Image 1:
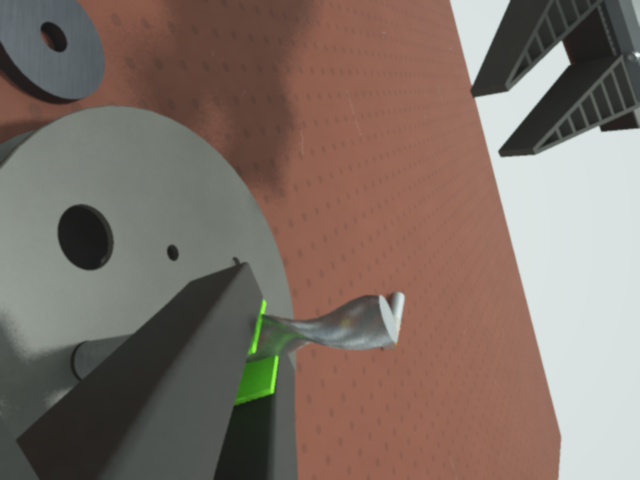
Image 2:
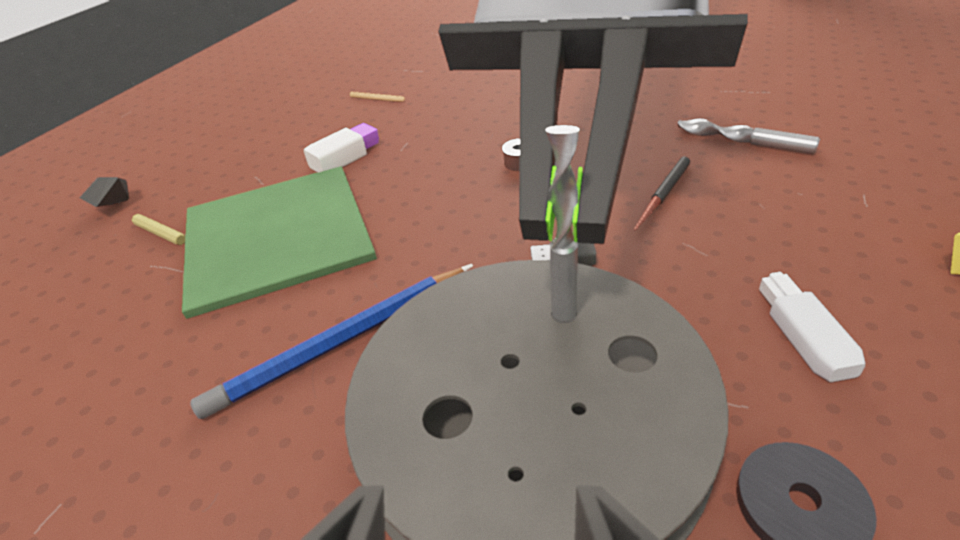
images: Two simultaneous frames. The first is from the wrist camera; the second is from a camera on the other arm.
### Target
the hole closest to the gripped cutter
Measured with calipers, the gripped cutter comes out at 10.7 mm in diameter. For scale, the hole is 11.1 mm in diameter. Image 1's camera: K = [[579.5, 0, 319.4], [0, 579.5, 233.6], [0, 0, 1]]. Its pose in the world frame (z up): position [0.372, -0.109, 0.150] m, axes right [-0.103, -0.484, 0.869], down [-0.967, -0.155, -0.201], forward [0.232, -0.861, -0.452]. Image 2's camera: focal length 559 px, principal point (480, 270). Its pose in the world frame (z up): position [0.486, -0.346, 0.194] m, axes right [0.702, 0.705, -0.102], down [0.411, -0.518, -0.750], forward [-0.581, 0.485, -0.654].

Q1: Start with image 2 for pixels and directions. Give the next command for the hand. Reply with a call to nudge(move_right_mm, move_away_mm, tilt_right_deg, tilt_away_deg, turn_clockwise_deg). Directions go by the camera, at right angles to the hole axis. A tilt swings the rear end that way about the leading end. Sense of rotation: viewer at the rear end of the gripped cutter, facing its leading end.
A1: nudge(0.0, 0.0, 0, 0, 0)
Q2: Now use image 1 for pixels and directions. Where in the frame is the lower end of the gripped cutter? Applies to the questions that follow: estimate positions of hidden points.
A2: (88, 361)
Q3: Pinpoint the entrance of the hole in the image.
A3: (88, 361)
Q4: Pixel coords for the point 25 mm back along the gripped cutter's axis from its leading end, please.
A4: (159, 351)
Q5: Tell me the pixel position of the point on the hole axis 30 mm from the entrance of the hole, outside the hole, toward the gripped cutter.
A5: (174, 349)
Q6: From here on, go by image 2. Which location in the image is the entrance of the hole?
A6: (564, 313)
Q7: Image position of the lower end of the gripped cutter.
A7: (564, 313)
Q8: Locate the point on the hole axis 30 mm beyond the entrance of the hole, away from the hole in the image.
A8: (563, 260)
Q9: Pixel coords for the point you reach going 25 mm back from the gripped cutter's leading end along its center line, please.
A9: (563, 269)
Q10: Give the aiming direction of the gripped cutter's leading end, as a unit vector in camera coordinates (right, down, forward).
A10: [0.10, 0.75, 0.65]
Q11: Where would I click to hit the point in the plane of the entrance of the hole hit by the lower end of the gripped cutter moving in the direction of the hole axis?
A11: (564, 313)
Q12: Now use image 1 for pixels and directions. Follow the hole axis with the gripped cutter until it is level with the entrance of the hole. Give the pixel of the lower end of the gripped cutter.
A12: (88, 361)
